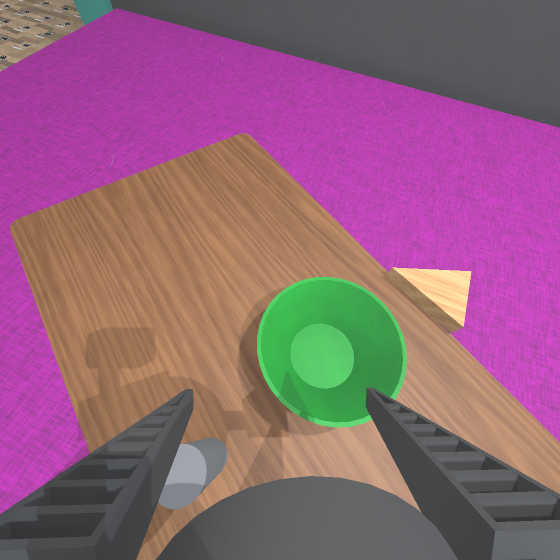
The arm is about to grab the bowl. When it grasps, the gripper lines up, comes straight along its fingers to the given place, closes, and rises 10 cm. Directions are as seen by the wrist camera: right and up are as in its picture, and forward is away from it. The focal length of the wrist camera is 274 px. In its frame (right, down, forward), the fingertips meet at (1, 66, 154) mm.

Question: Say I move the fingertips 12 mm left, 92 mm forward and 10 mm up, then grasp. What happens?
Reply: It swings in the fingers, since they grip too far from its center of mass.
